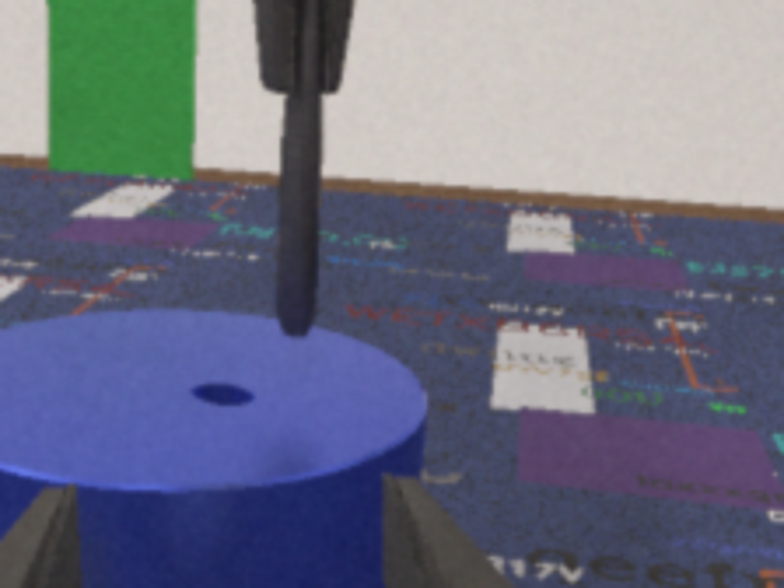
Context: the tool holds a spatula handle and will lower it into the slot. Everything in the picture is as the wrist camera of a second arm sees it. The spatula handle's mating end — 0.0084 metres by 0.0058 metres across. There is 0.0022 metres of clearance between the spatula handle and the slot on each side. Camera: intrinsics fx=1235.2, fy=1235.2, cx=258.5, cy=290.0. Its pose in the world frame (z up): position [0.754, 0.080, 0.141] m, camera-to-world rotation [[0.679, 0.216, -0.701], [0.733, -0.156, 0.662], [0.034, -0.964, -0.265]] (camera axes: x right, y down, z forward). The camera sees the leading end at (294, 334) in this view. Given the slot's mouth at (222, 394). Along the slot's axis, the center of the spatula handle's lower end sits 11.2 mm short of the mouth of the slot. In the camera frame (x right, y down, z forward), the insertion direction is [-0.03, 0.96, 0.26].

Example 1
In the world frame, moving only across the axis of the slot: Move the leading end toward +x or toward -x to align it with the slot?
-x
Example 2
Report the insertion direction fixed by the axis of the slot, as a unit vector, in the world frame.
[0.00, 0.00, -1.00]
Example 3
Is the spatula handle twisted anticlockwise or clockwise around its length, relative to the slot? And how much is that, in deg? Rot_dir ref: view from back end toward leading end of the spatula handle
Unclear from this view: somewhere between 13 degrees clockwise and 23 degrees anticlockwise. I'd look again from closer, or from another side.
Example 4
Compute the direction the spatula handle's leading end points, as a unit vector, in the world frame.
[0.01, 0.00, -1.00]
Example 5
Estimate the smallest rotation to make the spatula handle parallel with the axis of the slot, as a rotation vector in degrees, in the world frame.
[0, 0, 0]
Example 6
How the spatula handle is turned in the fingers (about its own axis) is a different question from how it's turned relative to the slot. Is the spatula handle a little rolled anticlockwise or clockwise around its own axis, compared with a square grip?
anticlockwise
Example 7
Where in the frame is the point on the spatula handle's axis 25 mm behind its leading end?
(299, 199)
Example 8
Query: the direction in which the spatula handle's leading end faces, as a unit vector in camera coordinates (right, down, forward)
[-0.03, 0.96, 0.26]
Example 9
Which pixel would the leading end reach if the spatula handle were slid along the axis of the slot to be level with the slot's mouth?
(292, 392)
